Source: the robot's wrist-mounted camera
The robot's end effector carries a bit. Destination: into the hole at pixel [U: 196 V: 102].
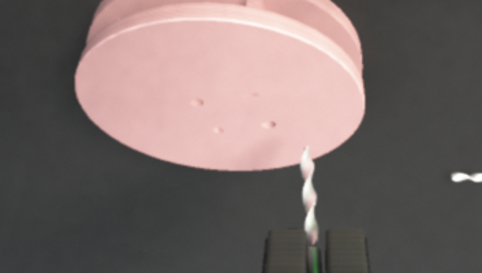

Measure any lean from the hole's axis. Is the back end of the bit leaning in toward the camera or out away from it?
toward

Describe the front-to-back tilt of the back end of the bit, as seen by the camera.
Leaning toward the camera

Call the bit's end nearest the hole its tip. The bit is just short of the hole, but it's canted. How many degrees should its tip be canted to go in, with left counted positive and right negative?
-2.8°

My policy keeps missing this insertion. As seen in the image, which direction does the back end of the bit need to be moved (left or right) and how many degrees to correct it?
Left, 2.8 degrees

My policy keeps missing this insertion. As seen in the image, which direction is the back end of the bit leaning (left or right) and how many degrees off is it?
Right, 2.8 degrees

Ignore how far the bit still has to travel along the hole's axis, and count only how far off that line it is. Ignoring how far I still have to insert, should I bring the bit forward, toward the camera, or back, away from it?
I should bring it forward.

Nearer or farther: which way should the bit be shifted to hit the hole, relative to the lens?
Nearer

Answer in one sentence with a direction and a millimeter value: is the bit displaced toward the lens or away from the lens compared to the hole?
It is displaced 3.8 mm away from the lens.

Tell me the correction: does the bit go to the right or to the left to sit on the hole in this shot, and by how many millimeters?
To the left, 29.4 millimeters

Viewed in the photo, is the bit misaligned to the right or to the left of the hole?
Right

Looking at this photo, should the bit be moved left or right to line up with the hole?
It should be moved left.
